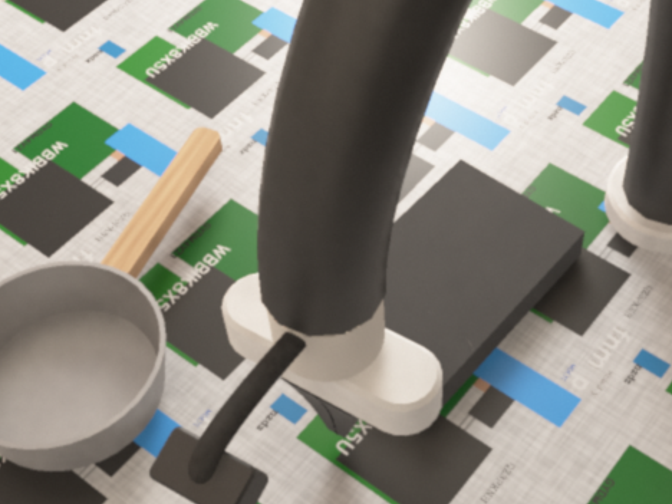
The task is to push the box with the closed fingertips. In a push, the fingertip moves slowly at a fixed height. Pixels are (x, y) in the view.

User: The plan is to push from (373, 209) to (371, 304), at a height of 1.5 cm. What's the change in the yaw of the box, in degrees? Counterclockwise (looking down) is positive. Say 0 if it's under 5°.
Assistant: 21
